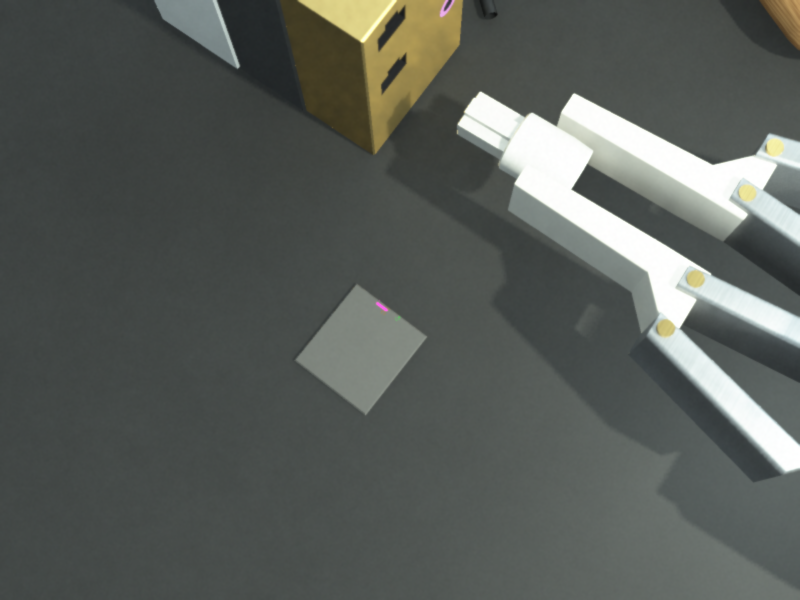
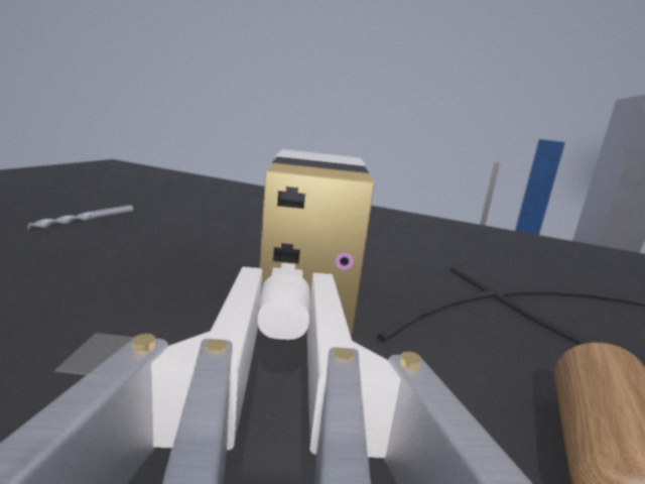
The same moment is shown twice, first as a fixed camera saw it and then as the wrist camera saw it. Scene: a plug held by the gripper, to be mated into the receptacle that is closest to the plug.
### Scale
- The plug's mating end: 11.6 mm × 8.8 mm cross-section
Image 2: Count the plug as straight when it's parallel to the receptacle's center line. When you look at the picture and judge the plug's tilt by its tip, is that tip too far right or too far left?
The tip is too far left.
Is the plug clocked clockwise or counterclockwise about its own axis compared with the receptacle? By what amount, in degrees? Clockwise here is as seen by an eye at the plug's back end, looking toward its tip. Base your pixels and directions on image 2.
0.0 degrees
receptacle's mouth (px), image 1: (394, 73)
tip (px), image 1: (468, 112)
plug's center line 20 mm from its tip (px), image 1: (529, 148)
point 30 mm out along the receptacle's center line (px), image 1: (481, 131)
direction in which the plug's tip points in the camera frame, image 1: [-0.84, -0.52, 0.14]
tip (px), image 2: (287, 276)
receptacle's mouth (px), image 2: (286, 255)
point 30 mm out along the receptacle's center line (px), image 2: (279, 282)
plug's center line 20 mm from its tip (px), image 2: (285, 298)
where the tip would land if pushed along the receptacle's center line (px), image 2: (291, 256)
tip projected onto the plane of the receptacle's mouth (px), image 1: (398, 67)
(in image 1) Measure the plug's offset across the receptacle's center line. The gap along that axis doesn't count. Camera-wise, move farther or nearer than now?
Nearer
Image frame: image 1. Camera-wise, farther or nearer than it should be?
Farther
